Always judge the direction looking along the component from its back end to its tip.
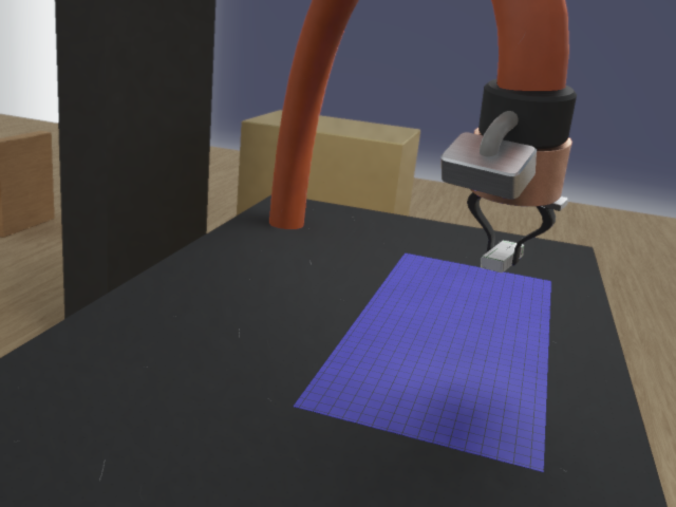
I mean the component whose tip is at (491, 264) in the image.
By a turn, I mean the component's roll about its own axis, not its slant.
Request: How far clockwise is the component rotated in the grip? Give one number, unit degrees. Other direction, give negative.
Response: 4.4
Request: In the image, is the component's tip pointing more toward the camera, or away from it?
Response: toward
